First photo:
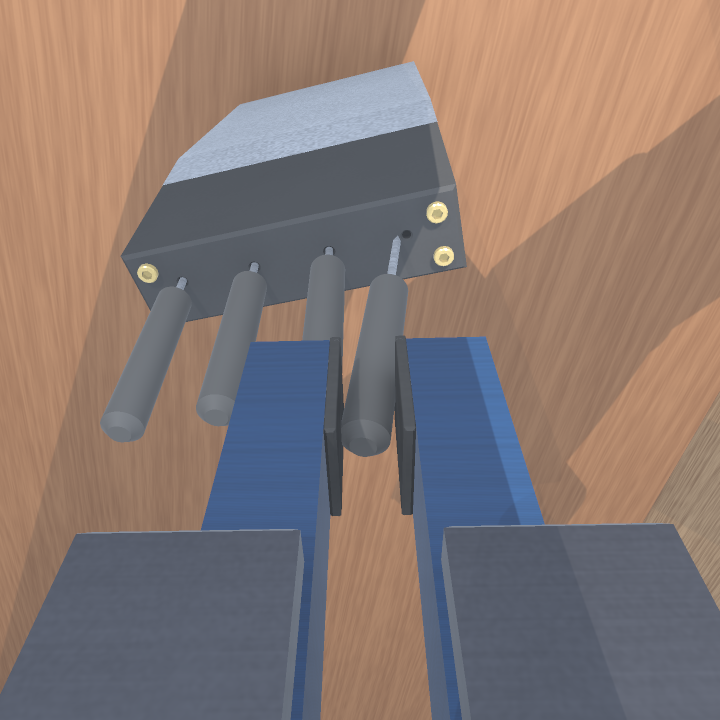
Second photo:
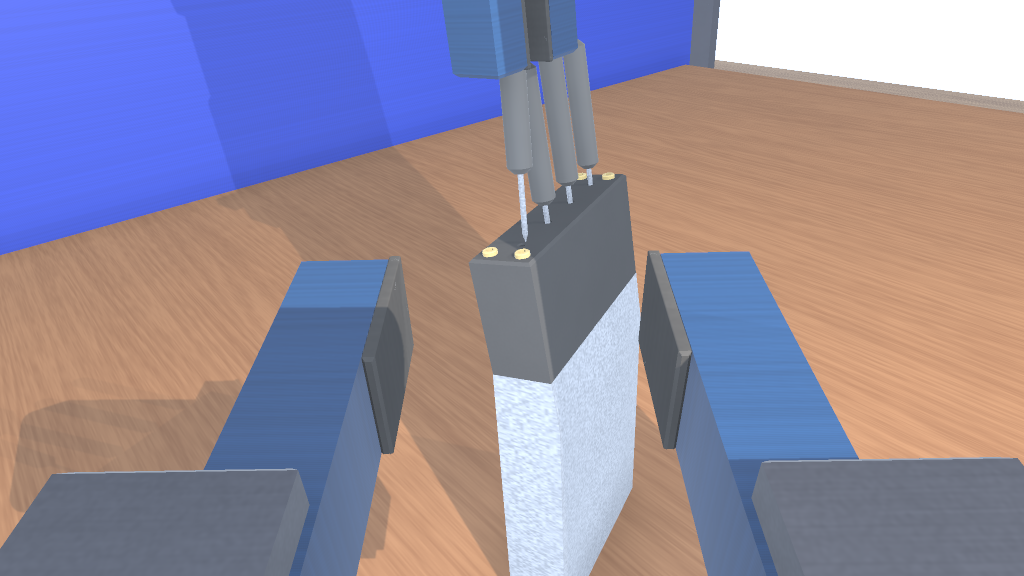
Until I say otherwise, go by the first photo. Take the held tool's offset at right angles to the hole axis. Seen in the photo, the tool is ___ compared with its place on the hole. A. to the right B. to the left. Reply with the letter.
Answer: B
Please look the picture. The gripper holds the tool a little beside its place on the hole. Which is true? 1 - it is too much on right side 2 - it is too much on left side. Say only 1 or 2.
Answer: 2
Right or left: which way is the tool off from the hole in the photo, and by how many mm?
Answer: Left, 2.2 mm
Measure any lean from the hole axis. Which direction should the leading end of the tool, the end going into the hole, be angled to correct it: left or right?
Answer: left
